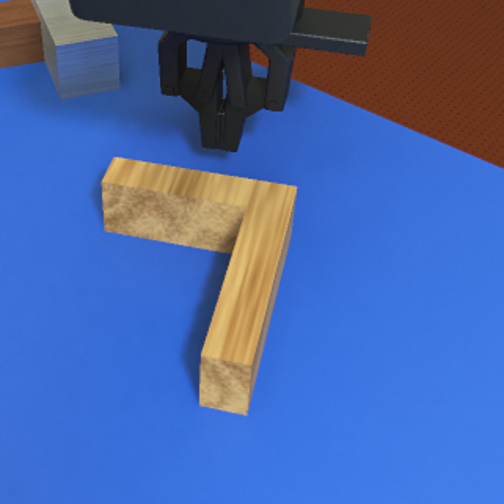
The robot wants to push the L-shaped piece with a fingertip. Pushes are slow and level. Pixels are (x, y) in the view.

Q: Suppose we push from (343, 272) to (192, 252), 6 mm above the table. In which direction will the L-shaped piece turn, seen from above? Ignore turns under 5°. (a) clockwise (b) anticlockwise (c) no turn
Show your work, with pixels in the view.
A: In the view, it goes mostly left.
The center of mass is at (221, 254). Projected to the push's height, it's at (220, 268).
The push's line passes above the center of mass.
Pushing left, above the center of mass, turns it counterclockwise.
Answer: b
